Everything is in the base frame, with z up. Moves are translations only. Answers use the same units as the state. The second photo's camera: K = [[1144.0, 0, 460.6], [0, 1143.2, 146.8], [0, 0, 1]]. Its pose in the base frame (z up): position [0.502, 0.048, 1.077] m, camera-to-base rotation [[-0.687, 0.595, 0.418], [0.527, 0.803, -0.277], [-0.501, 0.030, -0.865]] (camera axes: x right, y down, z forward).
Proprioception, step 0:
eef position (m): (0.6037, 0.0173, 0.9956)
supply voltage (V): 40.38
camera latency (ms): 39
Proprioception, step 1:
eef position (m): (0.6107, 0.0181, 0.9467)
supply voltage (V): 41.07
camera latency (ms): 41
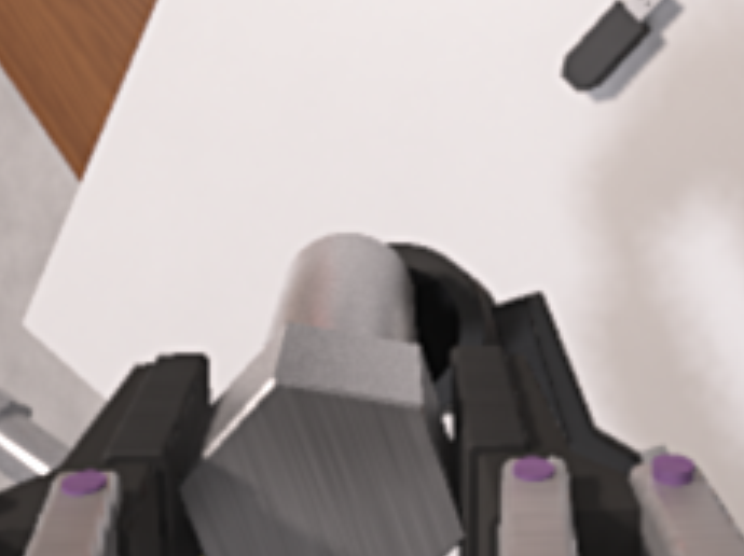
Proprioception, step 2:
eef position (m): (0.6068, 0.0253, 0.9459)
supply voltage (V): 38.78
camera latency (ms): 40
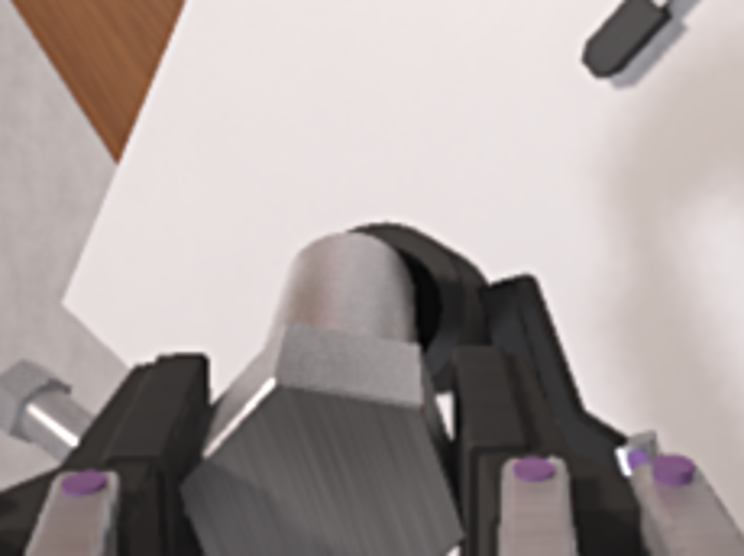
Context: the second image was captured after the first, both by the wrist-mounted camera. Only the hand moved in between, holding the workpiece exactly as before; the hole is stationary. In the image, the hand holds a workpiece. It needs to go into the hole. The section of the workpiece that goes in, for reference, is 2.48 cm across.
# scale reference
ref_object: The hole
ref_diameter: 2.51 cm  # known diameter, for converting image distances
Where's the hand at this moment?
(0.6068, 0.0253, 0.9459)
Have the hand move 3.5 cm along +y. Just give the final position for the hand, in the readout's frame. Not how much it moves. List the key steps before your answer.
Now at (0.6068, 0.0253, 0.9459)
Move by (0.0000, 0.0350, 0.0000)
x: 0.6068 + 0.0000 = 0.6068
y: 0.0253 + 0.0350 = 0.0603
z: 0.9459 + 0.0000 = 0.9459
So: (0.6068, 0.0603, 0.9459)
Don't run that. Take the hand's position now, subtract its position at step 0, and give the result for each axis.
(0.0031, 0.0080, -0.0497)
